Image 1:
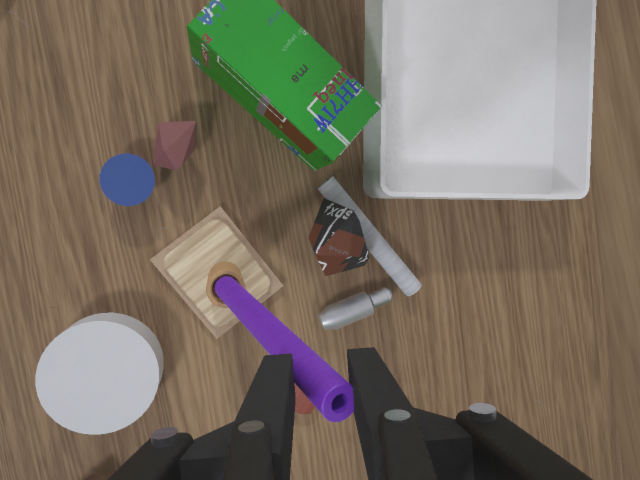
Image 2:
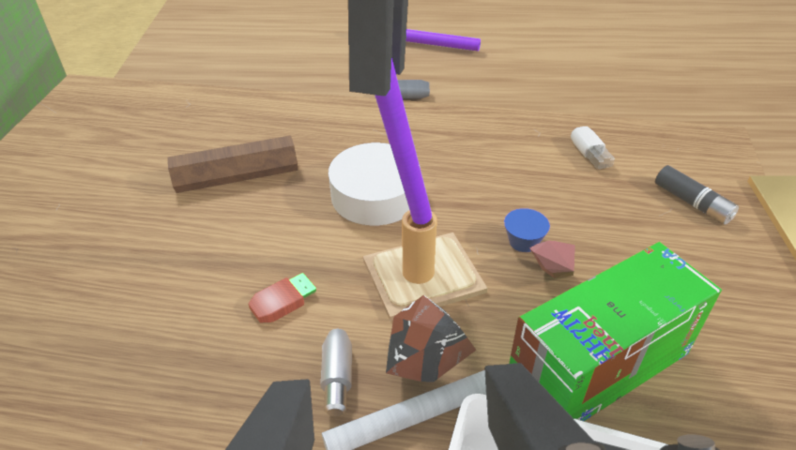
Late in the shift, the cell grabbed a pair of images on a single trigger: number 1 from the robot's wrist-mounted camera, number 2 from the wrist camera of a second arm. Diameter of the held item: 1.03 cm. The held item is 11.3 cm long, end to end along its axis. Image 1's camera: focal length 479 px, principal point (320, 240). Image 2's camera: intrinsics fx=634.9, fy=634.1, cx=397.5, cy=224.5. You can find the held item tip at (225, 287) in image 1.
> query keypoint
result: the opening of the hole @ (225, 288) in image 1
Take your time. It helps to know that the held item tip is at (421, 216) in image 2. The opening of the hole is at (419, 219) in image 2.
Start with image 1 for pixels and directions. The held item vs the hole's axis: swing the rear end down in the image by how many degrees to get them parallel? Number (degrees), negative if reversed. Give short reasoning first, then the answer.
Tip at (225, 287)
50 mm back along its center line: (260, 322)
If it were straight, that would be at (227, 308)
The difference has a component of 16.6 px down in the image
At about 2.74 px/mm, that's 16.6 / 2.74 = 6.1 mm
Its rear end leans asin(6.1 / 50) = 7° that way, so its tip points up in the image
=> -7
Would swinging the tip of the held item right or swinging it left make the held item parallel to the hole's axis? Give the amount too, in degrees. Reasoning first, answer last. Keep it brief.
Tip at (225, 287)
50 mm back along its center line: (260, 322)
If it were straight, that would be at (227, 308)
The difference has a component of 32.9 px right
At about 2.8 px/mm, that's 32.9 / 2.8 = 11.8 mm
Its rear end leans asin(11.8 / 50) = 14° that way, so its tip points left
=> Right, 14 deg
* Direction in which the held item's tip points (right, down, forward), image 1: [-0.43, -0.17, 0.89]
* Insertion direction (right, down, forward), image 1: [-0.21, -0.05, 0.98]
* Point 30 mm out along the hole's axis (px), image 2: (420, 173)
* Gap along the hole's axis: 2.5 mm
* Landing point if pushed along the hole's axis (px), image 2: (421, 219)
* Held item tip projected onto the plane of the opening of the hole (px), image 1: (225, 286)
